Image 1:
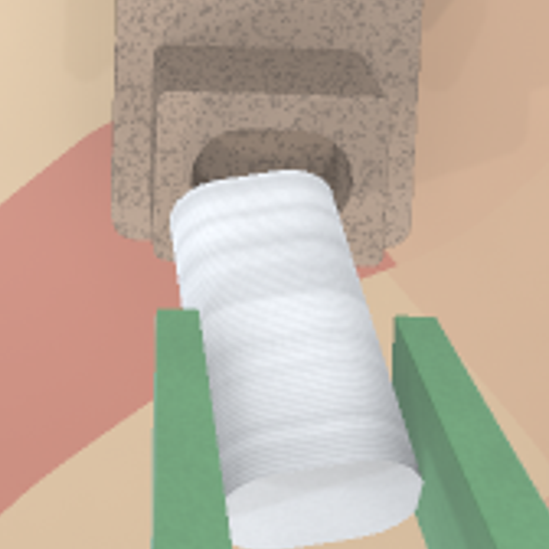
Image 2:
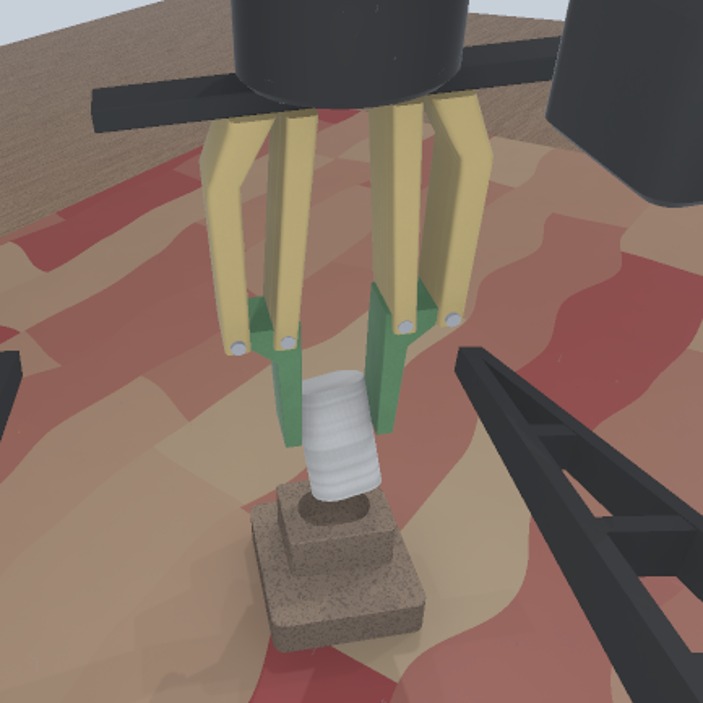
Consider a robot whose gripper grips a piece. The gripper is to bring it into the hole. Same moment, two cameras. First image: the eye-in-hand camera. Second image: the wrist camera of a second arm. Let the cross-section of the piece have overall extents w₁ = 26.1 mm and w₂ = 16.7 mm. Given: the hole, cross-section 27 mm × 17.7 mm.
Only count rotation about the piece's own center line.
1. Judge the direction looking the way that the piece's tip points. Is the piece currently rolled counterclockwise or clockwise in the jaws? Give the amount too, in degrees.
9° counterclockwise
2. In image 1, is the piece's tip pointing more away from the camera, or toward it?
away
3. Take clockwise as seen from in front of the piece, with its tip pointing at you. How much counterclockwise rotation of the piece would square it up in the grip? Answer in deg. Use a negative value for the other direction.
9
